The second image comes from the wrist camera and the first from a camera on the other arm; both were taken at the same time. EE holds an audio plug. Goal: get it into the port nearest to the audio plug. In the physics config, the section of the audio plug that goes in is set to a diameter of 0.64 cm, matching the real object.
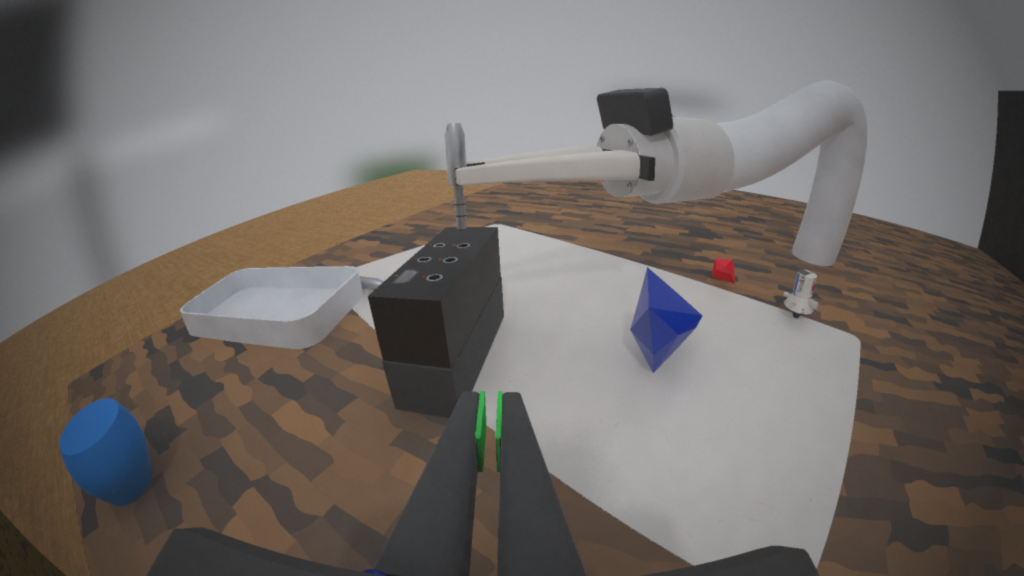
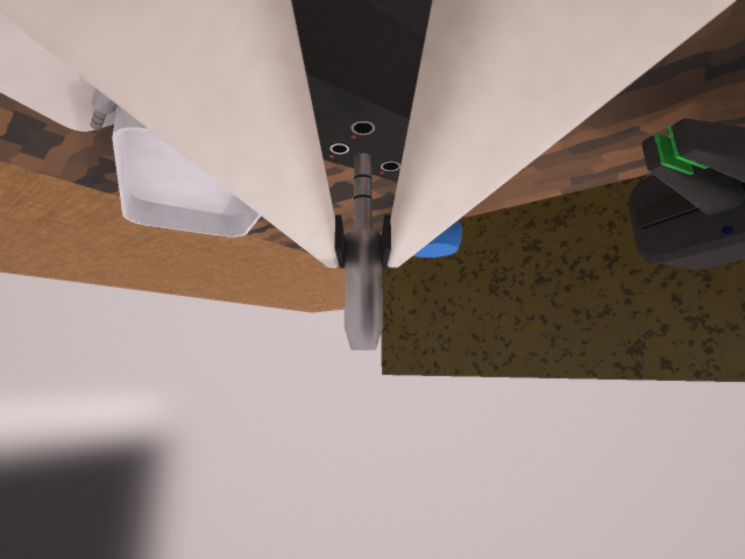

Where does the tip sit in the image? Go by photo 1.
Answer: (461, 229)

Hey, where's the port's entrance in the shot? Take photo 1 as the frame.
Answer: (463, 245)

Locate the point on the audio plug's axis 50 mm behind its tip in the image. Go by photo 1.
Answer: (455, 151)

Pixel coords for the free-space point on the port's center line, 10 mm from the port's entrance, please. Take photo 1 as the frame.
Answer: (462, 230)

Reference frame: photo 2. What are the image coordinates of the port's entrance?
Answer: (363, 128)

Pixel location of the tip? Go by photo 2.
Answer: (362, 155)

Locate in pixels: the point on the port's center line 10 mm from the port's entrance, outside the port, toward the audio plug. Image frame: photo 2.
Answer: (363, 152)

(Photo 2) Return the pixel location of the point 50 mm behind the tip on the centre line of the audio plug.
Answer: (363, 294)

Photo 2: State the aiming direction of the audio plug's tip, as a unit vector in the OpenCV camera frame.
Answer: [-0.01, -0.97, 0.24]

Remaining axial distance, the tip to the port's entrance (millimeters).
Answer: 11 mm

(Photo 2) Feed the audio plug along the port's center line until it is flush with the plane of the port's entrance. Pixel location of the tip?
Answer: (362, 128)

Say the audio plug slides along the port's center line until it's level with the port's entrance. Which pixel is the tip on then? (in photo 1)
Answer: (463, 245)

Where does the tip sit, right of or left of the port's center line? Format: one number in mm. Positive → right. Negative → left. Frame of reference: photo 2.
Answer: 0
